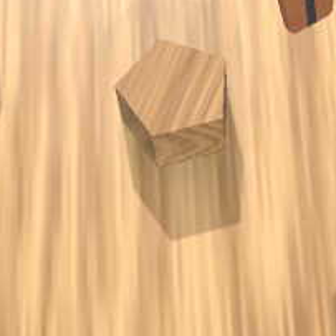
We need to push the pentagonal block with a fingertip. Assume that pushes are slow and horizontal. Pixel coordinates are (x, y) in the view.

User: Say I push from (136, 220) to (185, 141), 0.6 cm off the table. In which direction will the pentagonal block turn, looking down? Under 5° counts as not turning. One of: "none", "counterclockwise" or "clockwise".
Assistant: counterclockwise
